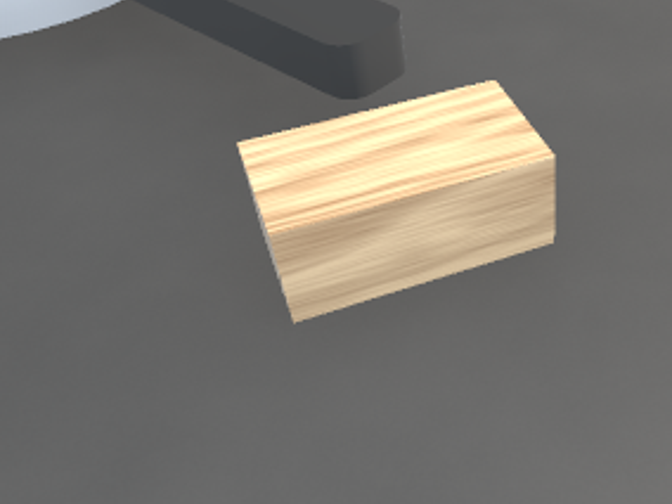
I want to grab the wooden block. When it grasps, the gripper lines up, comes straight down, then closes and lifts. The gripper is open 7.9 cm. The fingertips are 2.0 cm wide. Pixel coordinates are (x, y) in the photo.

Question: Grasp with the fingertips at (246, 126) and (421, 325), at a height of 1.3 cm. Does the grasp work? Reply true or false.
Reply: true
